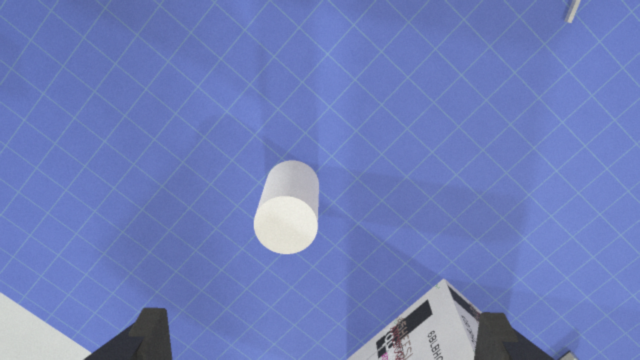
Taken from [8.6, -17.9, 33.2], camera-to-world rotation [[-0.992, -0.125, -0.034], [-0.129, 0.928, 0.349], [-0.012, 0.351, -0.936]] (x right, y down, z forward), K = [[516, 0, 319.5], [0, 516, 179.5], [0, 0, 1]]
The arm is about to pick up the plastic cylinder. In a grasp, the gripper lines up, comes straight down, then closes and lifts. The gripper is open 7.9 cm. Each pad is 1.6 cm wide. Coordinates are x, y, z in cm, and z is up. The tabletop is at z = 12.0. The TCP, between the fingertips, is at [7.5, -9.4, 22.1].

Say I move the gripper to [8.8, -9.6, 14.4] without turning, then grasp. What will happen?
It's held firmly, and lifts cleanly.
